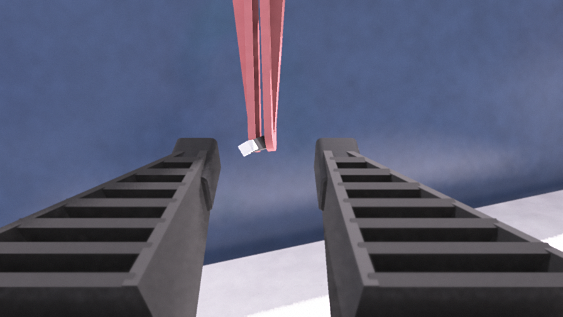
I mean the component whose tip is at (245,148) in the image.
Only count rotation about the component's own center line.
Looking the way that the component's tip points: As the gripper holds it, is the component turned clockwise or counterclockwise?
Clockwise
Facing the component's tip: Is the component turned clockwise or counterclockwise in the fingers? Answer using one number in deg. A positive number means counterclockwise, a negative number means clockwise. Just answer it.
+26
